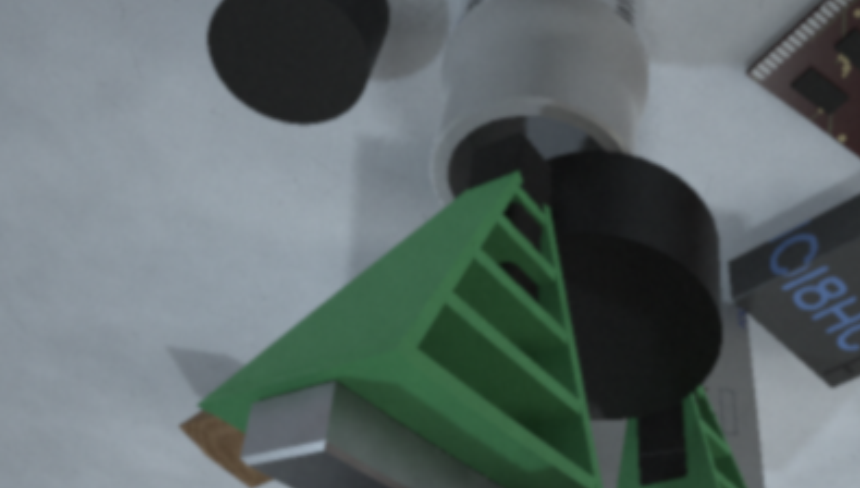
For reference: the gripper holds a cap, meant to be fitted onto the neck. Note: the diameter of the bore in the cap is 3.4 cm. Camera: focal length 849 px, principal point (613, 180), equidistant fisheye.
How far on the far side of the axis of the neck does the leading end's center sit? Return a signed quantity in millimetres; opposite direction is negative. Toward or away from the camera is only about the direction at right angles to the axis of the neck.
9.0

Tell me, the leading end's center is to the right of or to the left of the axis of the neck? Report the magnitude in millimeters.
right, 11.7 mm

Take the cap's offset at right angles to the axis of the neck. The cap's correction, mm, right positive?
-11.7 mm

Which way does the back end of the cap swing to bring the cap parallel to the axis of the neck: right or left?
right

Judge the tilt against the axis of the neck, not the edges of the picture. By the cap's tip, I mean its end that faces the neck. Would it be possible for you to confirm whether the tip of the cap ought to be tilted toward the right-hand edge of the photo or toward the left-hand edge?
It ought to be tilted toward the left-hand edge.

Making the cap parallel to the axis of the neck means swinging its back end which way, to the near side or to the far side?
far side

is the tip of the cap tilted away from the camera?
yes
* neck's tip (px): (531, 182)
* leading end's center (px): (602, 248)
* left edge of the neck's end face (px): (433, 175)
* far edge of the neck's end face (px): (529, 250)
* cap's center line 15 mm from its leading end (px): (593, 313)
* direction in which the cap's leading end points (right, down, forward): [0.07, -0.56, 0.83]
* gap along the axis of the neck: 4.4 mm
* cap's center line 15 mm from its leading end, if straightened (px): (600, 324)
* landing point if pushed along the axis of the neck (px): (603, 228)
